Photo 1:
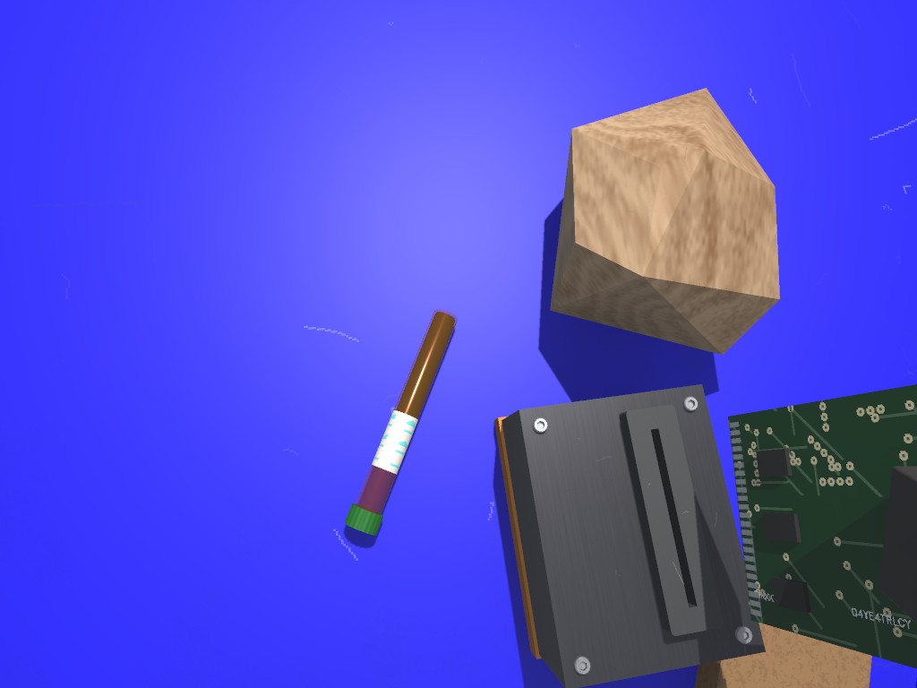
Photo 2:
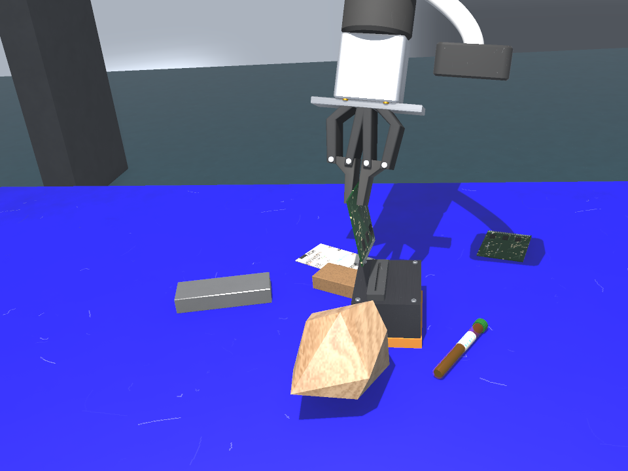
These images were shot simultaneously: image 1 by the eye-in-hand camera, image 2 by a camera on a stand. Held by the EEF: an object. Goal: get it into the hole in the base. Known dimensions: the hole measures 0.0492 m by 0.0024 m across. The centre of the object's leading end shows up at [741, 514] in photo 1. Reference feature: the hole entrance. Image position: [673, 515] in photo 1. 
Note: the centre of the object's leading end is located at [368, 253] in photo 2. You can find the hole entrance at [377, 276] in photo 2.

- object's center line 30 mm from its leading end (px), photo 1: [842, 520]
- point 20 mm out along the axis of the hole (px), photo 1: [706, 519]
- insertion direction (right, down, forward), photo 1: [-0.08, 0.23, 0.97]
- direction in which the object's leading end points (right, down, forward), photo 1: [-0.24, 0.24, 0.94]
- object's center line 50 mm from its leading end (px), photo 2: [357, 201]
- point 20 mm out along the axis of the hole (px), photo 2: [377, 256]
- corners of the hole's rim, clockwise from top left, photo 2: [378, 262], [381, 262], [377, 290], [374, 290]
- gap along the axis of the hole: 24 mm
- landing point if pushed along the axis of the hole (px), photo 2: [369, 276]
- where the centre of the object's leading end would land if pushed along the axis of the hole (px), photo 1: [696, 509]
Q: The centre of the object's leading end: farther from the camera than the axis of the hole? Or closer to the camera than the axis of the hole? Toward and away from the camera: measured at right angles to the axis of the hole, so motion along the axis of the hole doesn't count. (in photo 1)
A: farther
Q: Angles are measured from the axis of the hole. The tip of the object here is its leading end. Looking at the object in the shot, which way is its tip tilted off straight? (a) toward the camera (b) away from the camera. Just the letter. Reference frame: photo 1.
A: a
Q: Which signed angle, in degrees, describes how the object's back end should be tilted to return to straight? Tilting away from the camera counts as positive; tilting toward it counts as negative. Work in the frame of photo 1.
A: -9°
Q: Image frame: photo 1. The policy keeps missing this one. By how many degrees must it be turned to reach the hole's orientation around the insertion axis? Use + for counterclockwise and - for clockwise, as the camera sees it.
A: 8°
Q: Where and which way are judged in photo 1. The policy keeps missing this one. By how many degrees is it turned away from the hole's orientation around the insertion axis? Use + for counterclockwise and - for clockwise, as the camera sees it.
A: -8°
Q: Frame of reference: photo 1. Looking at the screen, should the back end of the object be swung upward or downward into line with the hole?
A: downward
